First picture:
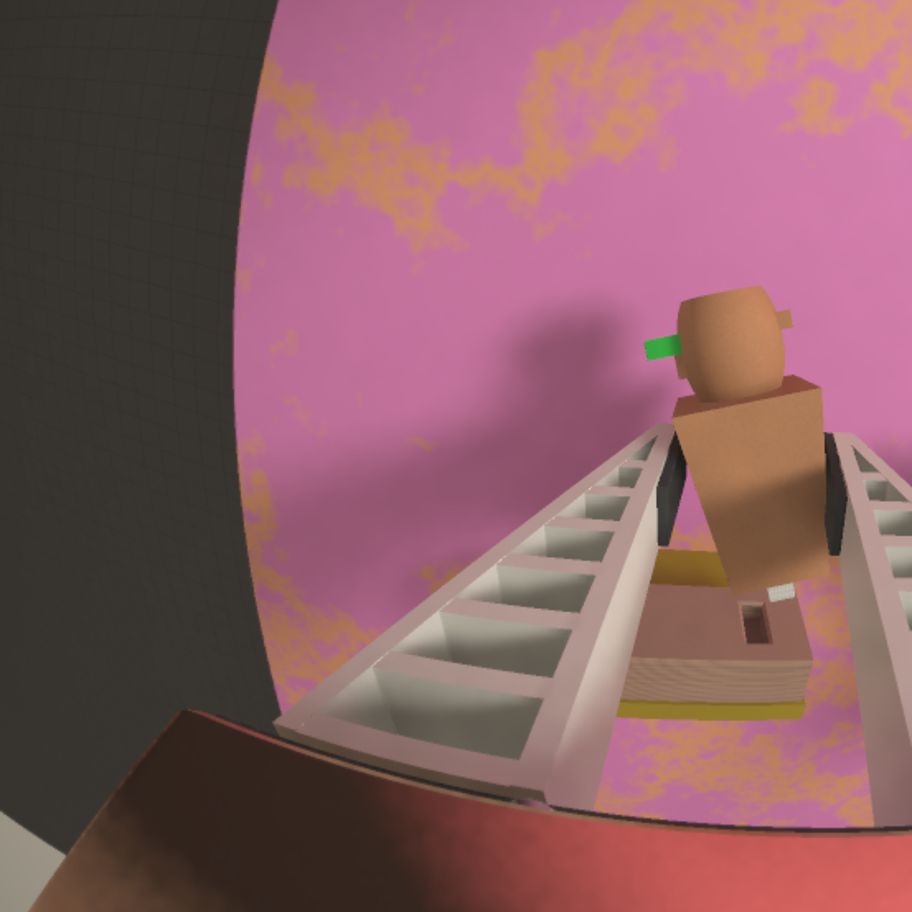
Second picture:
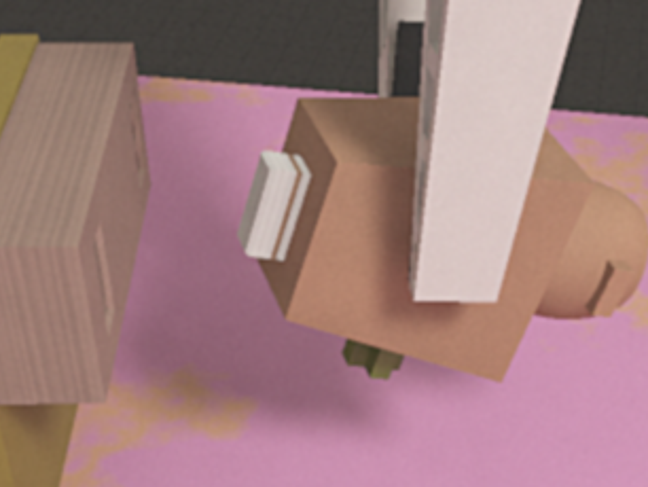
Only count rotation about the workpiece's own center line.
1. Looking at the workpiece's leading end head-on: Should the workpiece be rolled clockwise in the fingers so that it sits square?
No
